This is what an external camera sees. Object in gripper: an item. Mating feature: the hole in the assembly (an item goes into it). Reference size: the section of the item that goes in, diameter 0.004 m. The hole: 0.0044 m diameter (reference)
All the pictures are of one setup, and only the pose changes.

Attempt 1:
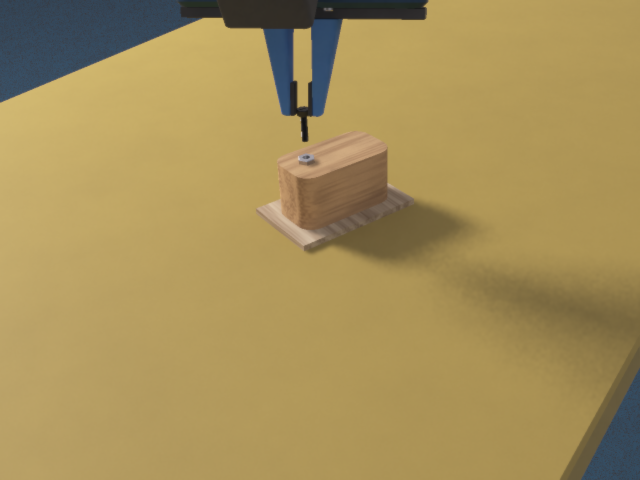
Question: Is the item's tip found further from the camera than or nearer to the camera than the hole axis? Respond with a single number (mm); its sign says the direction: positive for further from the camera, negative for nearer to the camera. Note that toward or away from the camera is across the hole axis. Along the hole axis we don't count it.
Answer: 0
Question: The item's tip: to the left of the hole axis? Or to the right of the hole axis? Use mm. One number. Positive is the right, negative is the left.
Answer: 0
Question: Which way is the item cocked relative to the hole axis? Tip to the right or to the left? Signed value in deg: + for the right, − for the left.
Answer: 0
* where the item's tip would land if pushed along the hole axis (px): [306, 157]
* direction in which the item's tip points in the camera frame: [0.05, 0.83, 0.55]
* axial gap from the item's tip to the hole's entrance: 11 mm

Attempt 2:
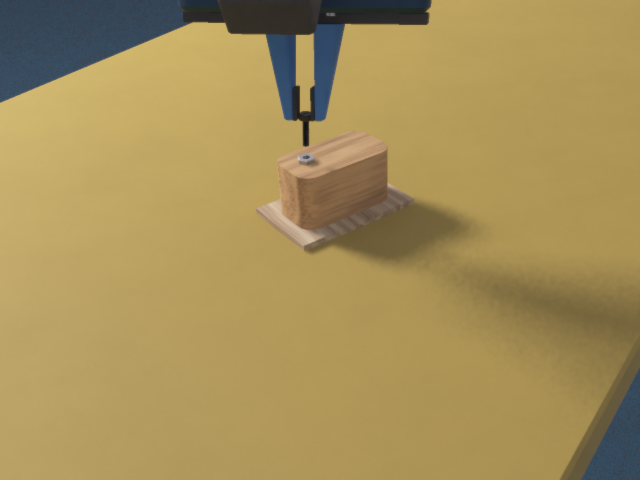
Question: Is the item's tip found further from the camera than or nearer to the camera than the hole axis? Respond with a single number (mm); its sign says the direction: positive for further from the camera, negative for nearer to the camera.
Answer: -1
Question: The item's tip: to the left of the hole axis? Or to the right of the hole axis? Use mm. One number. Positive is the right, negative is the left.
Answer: 0
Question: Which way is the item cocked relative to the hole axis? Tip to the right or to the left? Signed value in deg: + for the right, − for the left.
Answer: -3
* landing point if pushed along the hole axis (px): [306, 158]
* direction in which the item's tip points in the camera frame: [-0.01, 0.83, 0.55]
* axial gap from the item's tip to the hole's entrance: 8 mm

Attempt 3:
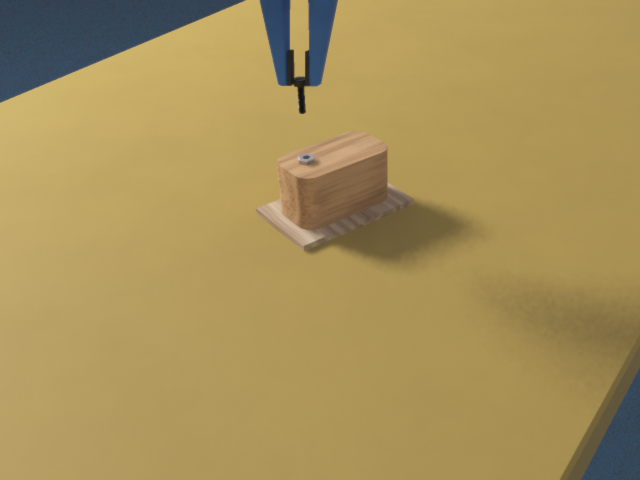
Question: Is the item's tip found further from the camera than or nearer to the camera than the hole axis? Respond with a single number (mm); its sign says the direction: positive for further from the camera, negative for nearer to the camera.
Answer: -4
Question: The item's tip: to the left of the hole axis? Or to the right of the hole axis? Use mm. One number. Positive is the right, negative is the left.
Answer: -1
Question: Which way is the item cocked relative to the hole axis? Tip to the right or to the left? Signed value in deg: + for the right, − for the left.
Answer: 0
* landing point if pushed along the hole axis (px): [305, 160]
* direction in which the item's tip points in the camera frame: [0.05, 0.83, 0.55]
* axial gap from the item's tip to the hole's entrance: 30 mm

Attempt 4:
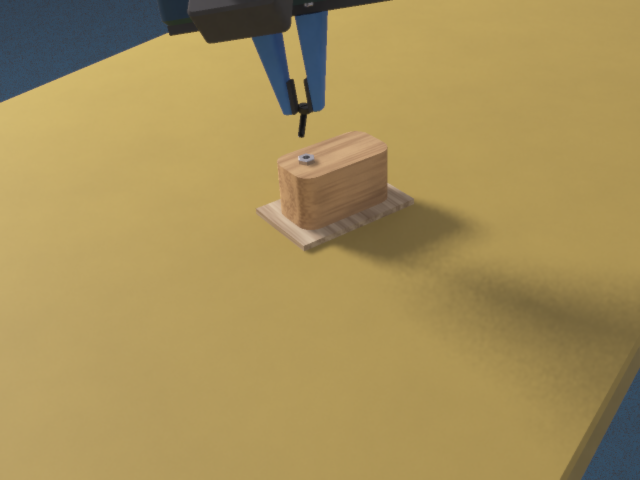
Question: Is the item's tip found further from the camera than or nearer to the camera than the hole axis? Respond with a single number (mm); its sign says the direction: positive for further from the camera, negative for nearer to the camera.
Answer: +1
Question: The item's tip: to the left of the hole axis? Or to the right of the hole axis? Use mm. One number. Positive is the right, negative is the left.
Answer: -2
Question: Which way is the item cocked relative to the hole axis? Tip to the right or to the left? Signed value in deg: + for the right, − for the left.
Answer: -9
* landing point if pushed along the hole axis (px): [302, 156]
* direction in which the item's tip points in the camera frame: [-0.12, 0.77, 0.63]
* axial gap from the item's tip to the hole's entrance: 13 mm

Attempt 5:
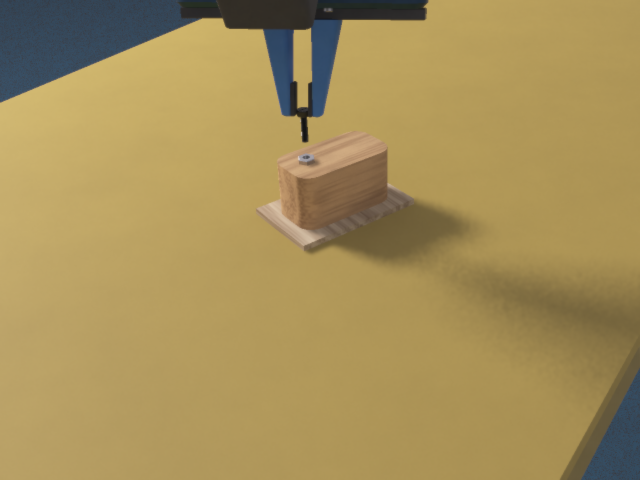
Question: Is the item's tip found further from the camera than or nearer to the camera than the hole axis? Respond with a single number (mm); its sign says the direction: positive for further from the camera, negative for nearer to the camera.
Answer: 0
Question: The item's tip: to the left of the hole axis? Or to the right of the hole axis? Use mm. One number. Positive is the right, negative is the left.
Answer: 0
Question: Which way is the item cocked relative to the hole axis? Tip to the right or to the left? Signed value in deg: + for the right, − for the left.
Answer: 0
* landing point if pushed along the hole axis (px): [306, 157]
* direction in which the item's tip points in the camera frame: [0.05, 0.83, 0.55]
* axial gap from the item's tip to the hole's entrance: 10 mm

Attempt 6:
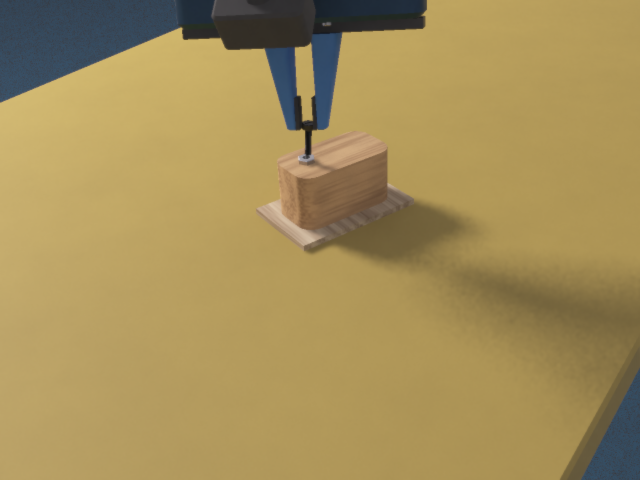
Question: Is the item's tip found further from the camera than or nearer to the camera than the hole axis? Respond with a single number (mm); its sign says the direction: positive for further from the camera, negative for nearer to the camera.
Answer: -1
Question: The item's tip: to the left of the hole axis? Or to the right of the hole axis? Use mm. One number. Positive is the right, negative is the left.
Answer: +1
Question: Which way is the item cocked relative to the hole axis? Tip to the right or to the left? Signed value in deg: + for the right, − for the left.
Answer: -4
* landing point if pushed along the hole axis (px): [308, 158]
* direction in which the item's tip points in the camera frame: [-0.03, 0.84, 0.55]
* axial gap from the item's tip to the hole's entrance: 2 mm

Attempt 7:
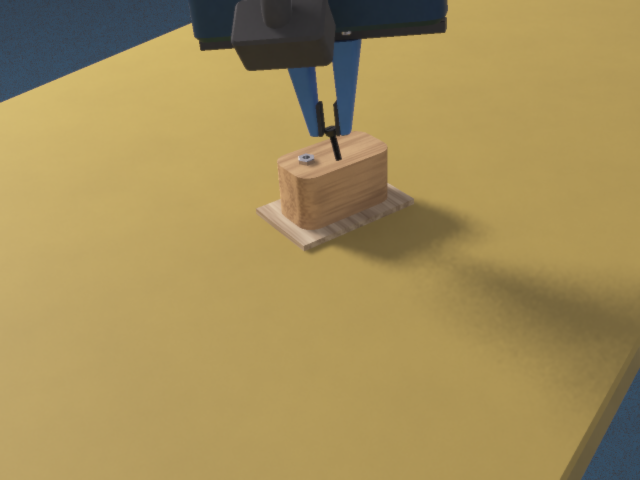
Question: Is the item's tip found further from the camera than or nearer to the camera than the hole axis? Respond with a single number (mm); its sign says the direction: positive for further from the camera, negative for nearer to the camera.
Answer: -7
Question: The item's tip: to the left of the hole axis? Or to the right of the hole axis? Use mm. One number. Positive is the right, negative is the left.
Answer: +19
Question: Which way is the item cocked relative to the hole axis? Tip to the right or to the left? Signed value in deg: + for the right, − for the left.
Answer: +11
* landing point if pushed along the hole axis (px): [338, 160]
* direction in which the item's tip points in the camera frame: [0.24, 0.83, 0.50]
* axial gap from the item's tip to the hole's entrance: 1 mm

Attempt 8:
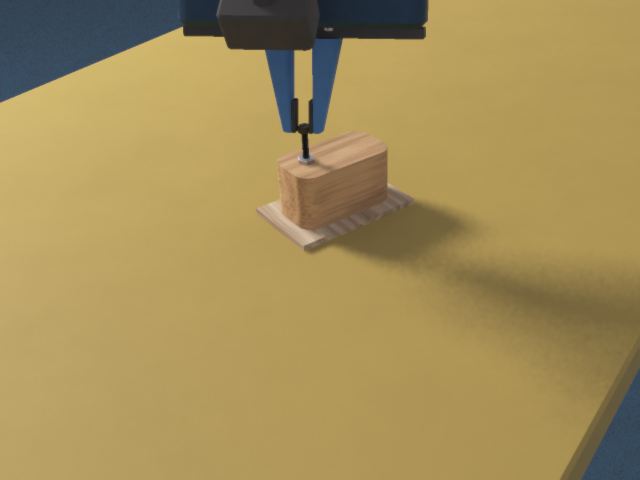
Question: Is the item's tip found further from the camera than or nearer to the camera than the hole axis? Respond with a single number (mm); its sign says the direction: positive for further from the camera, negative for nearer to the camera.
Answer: 0
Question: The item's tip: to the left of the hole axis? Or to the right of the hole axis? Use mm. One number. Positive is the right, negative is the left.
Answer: 0
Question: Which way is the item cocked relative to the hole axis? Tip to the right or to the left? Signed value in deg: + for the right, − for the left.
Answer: 0
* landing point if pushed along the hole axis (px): [306, 157]
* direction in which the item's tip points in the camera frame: [0.05, 0.83, 0.55]
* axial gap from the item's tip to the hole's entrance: 0 mm
